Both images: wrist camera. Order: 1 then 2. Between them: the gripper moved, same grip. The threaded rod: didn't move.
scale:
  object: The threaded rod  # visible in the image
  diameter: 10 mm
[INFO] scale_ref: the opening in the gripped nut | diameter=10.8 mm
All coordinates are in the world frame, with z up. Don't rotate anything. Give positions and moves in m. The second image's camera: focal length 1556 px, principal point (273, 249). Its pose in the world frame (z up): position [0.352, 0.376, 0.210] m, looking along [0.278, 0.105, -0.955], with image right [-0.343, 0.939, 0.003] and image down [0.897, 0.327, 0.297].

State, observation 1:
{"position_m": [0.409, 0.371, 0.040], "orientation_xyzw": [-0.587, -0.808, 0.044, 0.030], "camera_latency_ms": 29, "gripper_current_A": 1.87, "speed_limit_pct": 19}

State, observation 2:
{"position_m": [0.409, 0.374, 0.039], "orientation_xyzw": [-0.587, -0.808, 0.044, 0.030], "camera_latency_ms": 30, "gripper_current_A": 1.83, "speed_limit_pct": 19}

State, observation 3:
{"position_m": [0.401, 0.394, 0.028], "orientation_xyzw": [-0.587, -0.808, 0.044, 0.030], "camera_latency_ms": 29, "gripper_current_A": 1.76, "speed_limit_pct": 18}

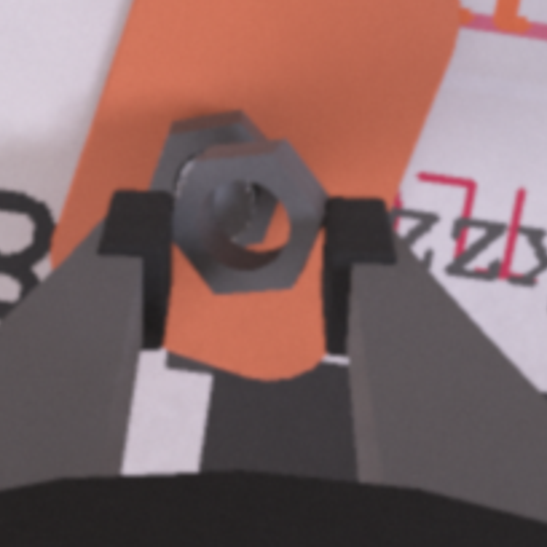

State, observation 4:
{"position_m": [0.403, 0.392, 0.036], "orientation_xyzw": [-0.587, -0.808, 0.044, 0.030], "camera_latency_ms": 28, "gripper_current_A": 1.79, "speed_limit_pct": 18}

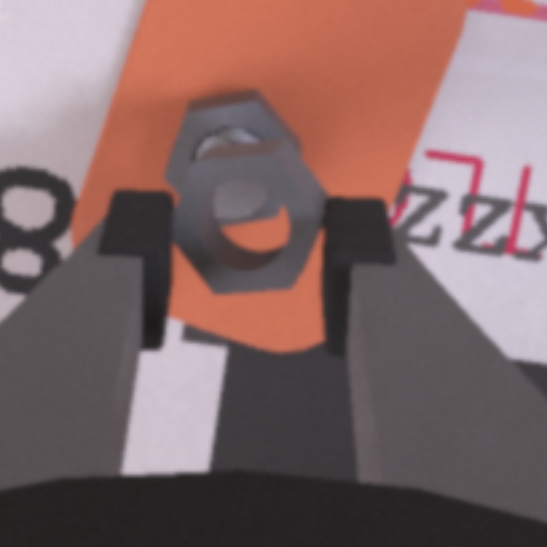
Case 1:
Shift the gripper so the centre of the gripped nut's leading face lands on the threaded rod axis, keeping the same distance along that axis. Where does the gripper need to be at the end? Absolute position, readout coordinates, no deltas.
[0.404, 0.389, 0.036]
